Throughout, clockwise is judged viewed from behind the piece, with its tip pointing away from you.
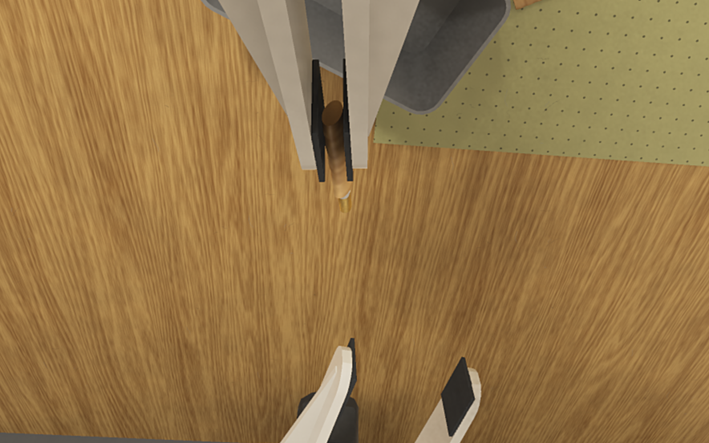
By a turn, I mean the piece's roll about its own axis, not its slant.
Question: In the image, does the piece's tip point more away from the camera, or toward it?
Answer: Away
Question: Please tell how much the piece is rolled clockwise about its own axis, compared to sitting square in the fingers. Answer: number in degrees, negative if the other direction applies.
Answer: 13
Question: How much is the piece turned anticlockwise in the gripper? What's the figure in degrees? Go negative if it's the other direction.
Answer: -13
